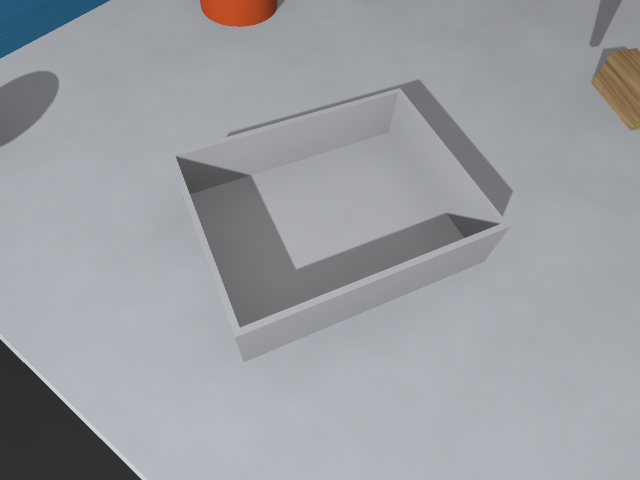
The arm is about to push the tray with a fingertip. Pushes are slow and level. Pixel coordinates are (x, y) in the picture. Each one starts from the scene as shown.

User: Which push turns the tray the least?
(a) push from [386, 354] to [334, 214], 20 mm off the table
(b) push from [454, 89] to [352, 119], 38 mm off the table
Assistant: (a)

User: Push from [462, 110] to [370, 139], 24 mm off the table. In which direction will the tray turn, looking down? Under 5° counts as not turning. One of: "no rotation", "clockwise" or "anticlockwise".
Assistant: anticlockwise

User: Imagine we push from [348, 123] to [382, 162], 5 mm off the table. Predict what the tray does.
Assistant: It slides, and turns clockwise by about 15° (seen from above).

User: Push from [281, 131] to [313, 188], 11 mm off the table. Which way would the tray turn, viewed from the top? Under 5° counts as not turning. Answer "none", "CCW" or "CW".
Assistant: none

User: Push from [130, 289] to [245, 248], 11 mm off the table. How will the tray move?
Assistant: It slides along with almost no turn.

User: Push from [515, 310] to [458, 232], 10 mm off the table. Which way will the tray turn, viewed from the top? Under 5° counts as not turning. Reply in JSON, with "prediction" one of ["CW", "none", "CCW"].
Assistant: {"prediction": "CCW"}
